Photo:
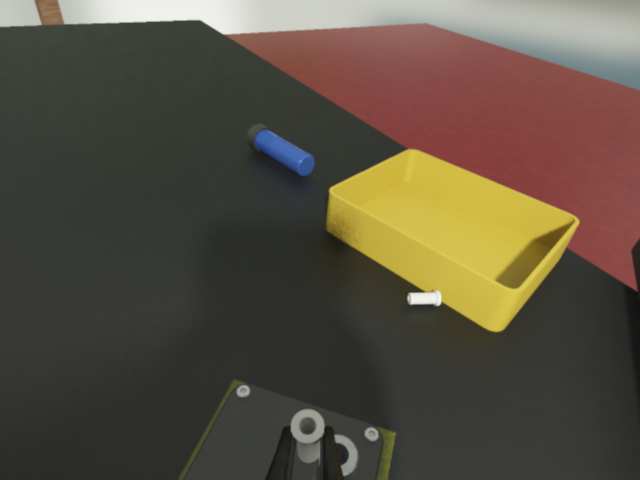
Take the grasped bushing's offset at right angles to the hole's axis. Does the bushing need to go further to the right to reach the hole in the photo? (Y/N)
Y

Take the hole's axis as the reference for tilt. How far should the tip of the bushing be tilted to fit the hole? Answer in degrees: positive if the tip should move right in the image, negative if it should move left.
-3°

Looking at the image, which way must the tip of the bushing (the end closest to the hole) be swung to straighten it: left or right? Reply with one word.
left

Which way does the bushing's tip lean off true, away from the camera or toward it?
Away

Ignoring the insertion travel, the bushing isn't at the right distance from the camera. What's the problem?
It's too close to the camera.

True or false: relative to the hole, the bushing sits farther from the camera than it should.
False
